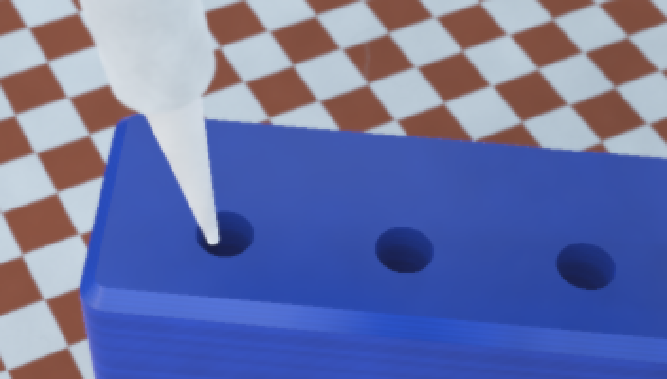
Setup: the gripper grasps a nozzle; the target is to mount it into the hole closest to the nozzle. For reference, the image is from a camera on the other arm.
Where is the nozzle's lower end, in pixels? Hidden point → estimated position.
(213, 239)
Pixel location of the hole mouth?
(225, 233)
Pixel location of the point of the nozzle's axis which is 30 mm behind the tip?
(148, 24)
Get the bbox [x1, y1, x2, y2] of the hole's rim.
[195, 211, 254, 256]
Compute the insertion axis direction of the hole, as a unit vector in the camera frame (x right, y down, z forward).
[-0.01, 0.53, 0.85]
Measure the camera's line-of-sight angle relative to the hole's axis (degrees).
40°
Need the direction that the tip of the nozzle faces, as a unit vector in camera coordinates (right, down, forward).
[0.14, 0.42, 0.90]
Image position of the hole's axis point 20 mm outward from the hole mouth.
(224, 90)
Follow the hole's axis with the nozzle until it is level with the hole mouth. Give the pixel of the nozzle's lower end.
(213, 277)
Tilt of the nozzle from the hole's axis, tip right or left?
Right
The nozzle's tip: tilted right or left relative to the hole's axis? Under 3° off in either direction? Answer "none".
Right
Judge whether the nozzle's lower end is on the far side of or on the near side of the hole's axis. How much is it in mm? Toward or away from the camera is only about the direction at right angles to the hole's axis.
Near side, 5.7 mm
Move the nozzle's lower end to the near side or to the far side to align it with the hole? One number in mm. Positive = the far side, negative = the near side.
+5.7
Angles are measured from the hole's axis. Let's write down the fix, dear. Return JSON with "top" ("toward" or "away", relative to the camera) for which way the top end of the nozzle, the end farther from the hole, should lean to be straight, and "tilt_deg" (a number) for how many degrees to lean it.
{"top": "away", "tilt_deg": 7}
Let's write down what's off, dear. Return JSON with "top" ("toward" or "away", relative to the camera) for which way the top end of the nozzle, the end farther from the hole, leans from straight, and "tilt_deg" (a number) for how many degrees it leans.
{"top": "toward", "tilt_deg": 7}
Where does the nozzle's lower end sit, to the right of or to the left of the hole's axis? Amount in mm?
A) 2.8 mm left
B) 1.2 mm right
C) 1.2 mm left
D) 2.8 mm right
C
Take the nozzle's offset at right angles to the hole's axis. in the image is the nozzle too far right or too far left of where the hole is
too far left
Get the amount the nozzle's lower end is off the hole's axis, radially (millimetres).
5.8 mm
